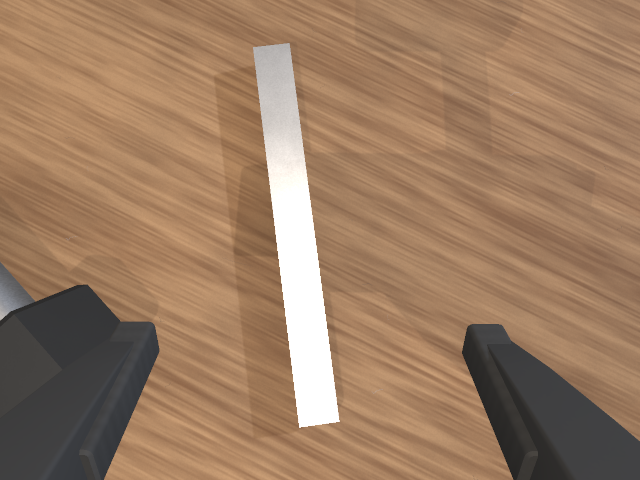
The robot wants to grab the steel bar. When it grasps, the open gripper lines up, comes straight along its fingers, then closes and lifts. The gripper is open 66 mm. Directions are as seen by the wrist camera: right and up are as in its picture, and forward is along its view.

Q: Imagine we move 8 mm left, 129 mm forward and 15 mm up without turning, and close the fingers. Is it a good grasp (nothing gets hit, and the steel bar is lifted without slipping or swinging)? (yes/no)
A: yes
